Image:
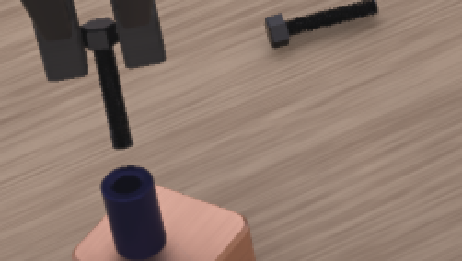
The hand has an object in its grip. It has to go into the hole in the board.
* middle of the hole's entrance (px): (126, 182)
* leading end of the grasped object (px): (122, 146)
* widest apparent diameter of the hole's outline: 28 px
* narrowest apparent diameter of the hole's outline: 18 px
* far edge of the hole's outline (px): (124, 173)
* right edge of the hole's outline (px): (140, 178)
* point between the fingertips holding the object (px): (106, 61)
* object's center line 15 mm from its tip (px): (108, 72)
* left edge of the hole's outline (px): (112, 185)
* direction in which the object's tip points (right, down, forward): [0.10, 0.89, 0.44]
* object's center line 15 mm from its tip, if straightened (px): (108, 85)
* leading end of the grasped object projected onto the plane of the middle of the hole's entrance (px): (124, 154)
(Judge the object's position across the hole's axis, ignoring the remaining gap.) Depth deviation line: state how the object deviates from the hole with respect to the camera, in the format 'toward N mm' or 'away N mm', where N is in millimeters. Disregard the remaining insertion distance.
away 7.8 mm
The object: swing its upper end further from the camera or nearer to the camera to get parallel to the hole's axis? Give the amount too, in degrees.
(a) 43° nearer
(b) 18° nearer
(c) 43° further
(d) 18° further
b
